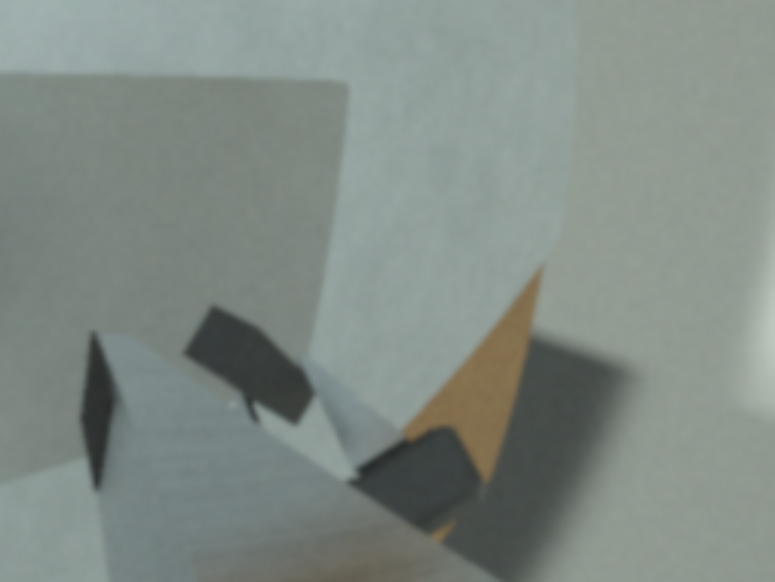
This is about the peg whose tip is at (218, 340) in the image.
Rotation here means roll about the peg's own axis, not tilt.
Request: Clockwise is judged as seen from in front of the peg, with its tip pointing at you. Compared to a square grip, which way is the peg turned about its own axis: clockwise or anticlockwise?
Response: anticlockwise
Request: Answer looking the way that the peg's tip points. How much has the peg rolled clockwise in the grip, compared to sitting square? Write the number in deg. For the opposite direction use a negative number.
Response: 31
